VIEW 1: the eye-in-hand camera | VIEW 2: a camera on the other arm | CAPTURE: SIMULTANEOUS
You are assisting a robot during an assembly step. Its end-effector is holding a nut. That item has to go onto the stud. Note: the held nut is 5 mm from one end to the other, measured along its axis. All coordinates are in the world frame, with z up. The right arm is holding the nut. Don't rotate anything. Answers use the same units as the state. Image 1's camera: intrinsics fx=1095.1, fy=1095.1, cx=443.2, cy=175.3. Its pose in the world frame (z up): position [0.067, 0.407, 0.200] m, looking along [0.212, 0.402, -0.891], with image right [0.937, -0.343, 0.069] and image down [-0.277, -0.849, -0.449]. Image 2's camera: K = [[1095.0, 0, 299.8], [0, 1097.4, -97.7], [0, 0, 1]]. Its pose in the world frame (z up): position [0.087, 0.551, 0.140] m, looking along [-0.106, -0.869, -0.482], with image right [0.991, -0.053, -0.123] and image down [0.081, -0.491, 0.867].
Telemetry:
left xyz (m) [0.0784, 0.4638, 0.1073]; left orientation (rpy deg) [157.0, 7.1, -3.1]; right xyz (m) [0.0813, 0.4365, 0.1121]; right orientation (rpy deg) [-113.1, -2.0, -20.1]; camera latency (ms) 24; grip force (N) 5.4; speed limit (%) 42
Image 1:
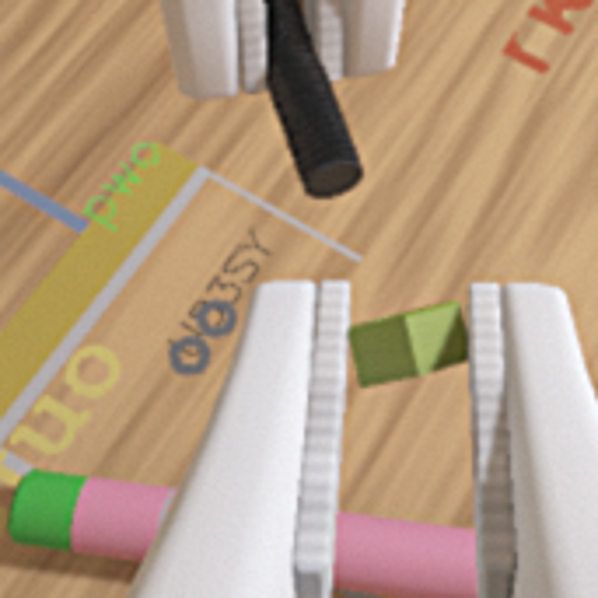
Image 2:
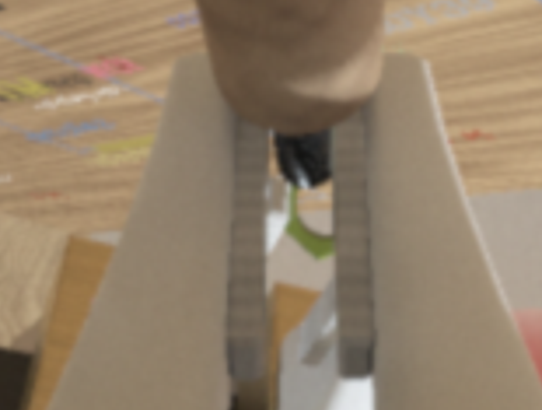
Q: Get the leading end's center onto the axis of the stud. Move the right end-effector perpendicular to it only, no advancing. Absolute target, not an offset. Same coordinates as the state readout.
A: [0.0798, 0.4365, 0.1125]
